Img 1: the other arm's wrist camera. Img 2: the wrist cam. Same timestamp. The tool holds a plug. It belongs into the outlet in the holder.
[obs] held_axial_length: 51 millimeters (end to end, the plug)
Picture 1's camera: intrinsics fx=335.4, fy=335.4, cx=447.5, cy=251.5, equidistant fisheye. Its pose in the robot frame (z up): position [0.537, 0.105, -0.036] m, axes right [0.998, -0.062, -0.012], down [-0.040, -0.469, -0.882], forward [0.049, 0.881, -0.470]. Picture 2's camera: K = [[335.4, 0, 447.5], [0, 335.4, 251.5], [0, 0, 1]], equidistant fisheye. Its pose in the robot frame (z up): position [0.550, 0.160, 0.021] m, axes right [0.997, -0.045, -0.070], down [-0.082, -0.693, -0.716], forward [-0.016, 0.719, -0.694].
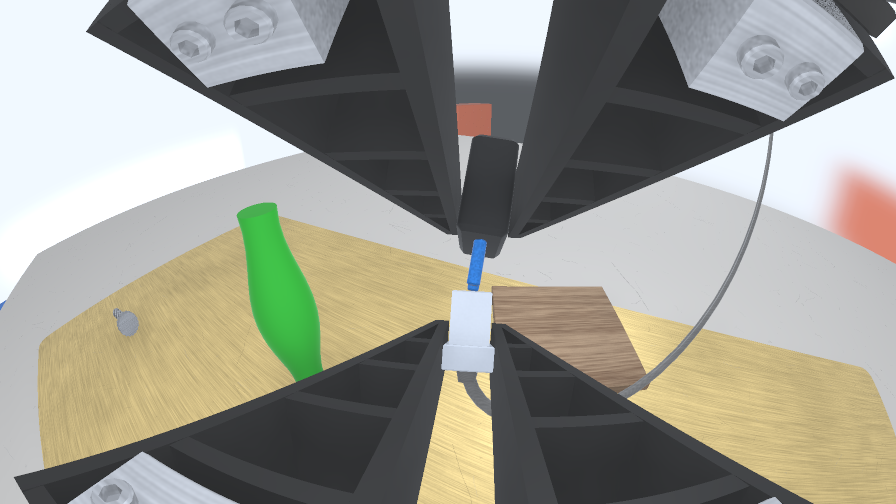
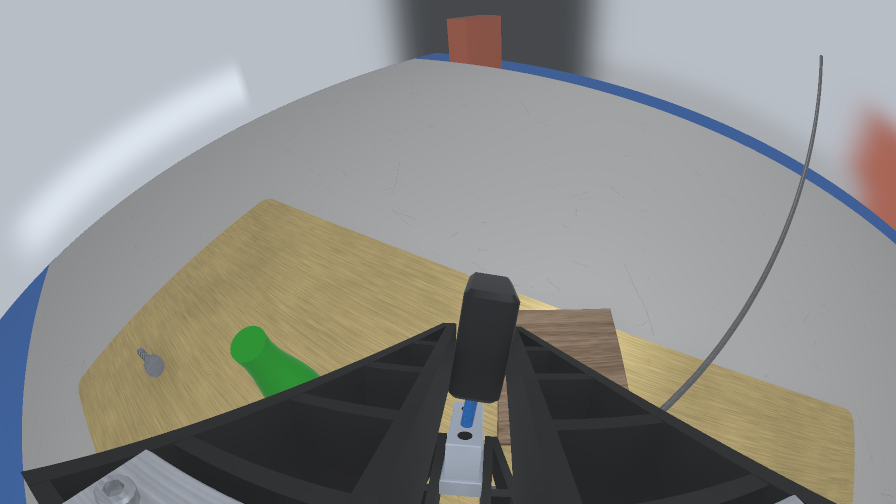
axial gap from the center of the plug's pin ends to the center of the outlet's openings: 3 mm
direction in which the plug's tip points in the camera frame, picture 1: [-0.18, 0.96, -0.19]
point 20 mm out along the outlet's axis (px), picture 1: [475, 238]
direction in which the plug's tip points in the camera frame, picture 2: [-0.15, 0.99, 0.09]
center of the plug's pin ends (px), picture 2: [467, 411]
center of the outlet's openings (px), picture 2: [466, 421]
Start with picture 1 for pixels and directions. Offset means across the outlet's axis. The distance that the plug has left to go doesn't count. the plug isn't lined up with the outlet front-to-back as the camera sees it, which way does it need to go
forward, toward the camera
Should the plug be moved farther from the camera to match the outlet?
No
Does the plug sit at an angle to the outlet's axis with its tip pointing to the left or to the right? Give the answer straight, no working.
left
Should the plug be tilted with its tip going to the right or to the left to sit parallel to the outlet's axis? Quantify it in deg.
7 deg right
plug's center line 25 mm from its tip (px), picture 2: [479, 352]
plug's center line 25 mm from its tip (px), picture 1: [484, 221]
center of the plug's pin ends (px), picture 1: [472, 288]
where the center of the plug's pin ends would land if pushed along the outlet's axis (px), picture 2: [467, 417]
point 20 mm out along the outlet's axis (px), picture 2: [469, 374]
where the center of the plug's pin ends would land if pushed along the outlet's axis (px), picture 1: [472, 295]
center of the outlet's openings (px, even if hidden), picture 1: [472, 295]
